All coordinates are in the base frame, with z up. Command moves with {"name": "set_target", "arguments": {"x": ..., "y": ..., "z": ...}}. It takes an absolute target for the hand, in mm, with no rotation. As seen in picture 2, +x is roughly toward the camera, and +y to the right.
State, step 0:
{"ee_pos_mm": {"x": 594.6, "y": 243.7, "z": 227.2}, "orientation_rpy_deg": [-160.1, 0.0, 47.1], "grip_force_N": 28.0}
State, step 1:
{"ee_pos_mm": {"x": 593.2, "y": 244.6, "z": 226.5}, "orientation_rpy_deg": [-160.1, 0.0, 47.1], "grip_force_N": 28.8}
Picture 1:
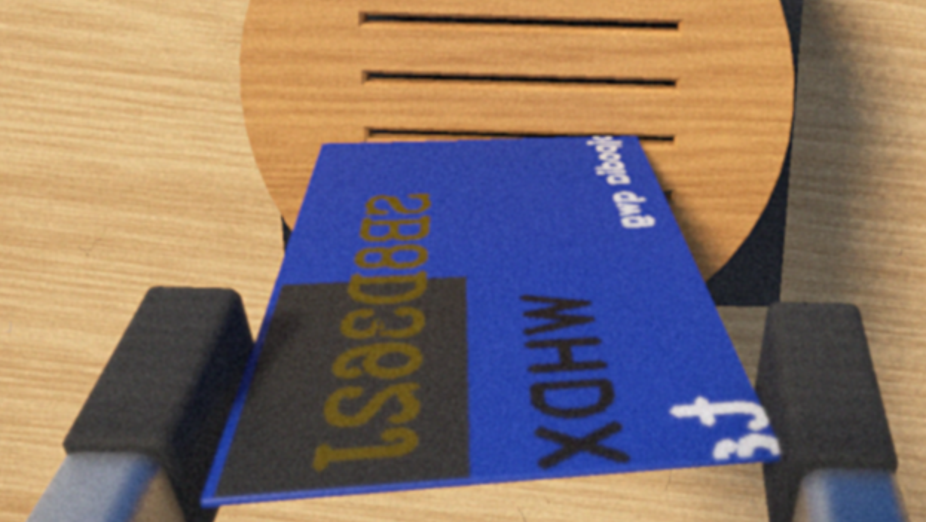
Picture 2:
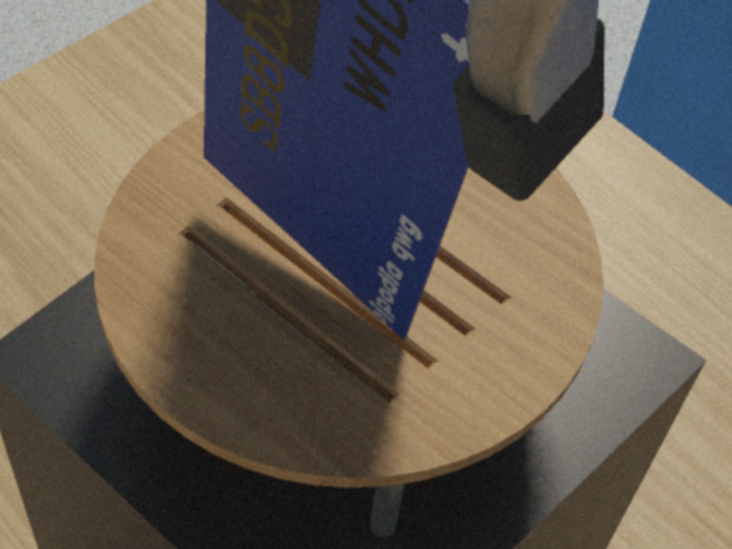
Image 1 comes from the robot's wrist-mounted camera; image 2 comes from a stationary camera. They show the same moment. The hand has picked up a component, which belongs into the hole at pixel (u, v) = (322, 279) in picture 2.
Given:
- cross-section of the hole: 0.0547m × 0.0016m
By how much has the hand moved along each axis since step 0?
{"x": -1.4, "y": 0.9, "z": -0.7}
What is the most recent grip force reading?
28.8 N
